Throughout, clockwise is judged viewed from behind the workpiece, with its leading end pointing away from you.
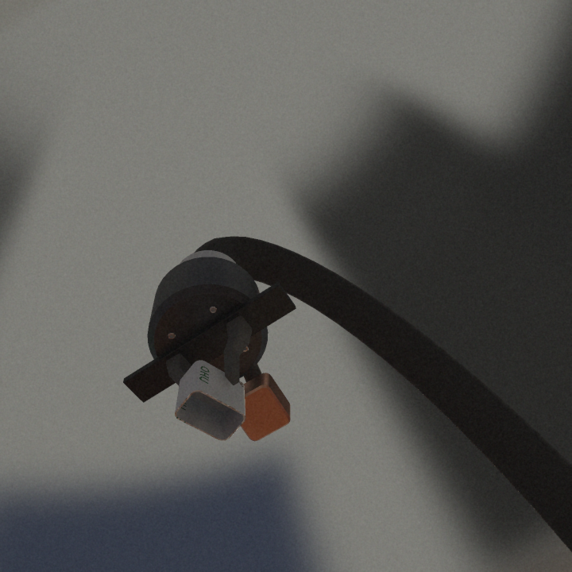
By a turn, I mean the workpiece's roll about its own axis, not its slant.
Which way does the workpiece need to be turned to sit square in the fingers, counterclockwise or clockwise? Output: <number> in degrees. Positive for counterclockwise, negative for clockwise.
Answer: 20

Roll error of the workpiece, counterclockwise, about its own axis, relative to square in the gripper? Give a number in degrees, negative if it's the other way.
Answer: -20
